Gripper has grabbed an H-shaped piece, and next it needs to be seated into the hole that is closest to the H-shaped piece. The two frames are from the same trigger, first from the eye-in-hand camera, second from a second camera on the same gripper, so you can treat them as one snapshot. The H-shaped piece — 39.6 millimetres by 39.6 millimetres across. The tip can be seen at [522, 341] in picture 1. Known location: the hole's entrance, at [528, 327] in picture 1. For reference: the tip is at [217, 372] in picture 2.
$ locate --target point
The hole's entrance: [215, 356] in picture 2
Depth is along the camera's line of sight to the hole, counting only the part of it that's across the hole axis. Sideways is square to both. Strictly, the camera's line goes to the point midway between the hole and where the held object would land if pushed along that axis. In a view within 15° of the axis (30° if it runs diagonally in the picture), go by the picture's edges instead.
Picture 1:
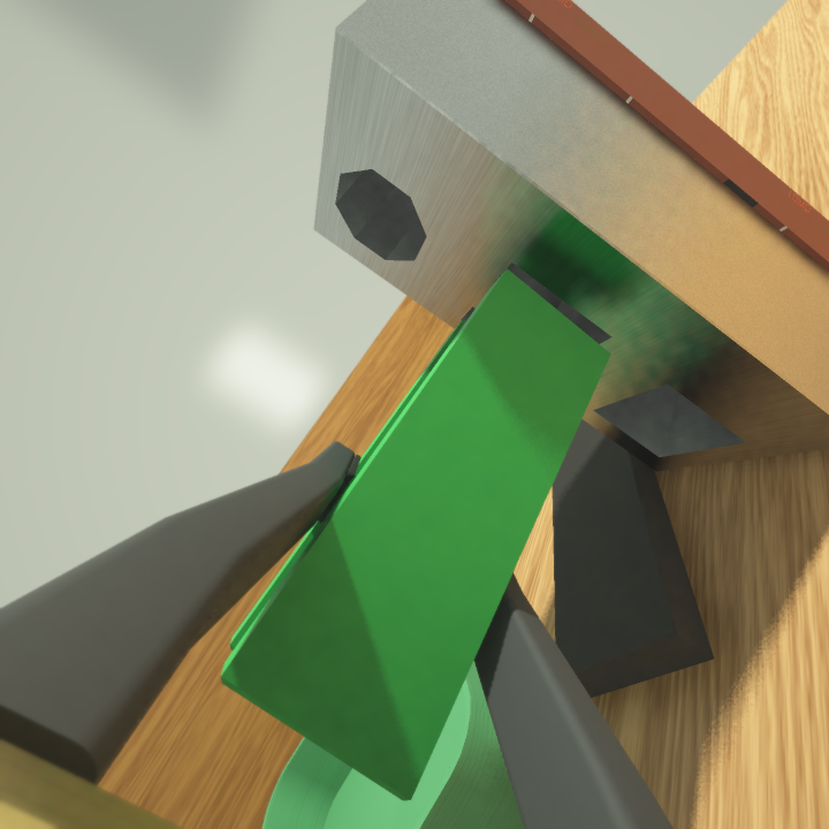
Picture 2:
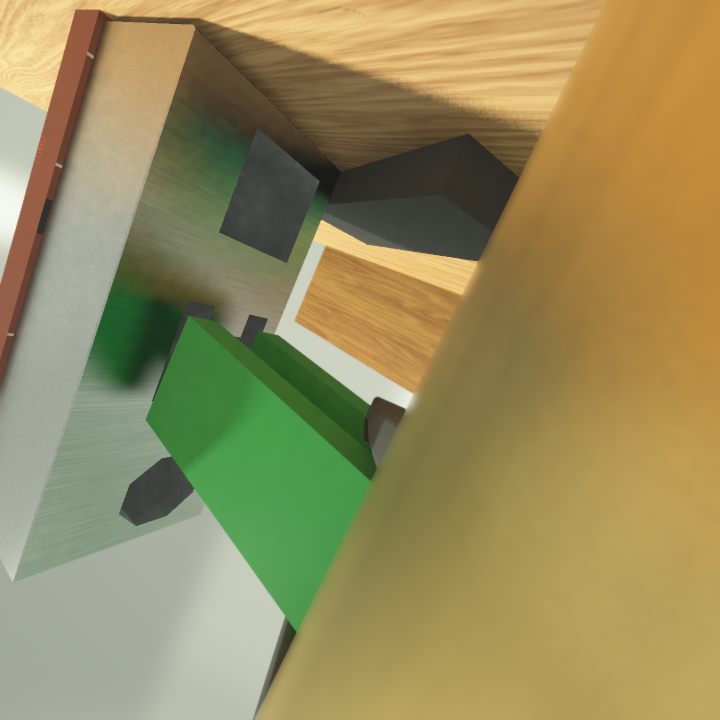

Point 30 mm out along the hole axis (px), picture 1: [493, 393]
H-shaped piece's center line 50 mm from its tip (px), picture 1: [452, 459]
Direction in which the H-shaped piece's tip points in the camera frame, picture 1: [0.51, -0.74, 0.44]
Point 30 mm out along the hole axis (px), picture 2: [264, 391]
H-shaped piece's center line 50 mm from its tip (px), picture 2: [299, 454]
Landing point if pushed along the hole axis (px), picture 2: [198, 358]
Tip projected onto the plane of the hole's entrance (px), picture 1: [535, 315]
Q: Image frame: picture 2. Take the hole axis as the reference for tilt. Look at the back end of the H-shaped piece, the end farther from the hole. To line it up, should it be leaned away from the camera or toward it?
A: Away
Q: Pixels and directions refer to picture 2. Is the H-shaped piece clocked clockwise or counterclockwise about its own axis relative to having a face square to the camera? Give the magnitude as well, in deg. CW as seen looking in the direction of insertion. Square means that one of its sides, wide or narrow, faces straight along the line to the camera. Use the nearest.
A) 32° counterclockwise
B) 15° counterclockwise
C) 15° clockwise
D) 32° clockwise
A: A
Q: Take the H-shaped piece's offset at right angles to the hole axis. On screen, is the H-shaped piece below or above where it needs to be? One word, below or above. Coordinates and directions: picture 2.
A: below
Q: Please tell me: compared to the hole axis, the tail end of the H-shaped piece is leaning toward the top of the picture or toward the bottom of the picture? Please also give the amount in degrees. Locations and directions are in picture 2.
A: Down, 6°
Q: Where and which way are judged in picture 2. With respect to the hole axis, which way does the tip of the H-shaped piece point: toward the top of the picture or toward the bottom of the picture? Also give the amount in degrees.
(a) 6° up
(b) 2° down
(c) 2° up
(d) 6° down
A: a
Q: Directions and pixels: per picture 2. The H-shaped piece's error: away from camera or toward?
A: Toward the camera.
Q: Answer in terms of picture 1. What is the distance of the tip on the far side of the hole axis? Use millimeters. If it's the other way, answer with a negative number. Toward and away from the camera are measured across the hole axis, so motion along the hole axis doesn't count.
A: -7.5
